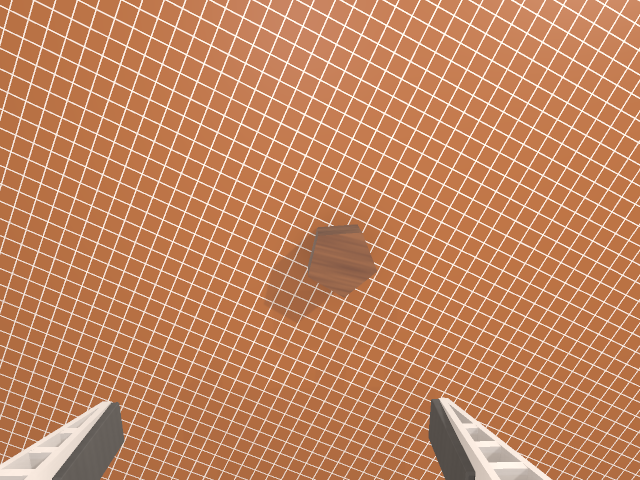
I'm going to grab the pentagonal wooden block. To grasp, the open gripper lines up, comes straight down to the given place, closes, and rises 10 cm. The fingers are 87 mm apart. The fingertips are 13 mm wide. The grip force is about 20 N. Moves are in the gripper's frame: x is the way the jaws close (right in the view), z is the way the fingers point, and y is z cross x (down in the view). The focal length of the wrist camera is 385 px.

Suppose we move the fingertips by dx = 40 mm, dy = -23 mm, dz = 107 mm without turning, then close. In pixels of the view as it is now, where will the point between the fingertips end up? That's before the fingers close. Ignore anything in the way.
(366, 247)

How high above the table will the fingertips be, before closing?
5 mm

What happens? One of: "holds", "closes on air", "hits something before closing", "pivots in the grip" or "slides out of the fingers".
holds
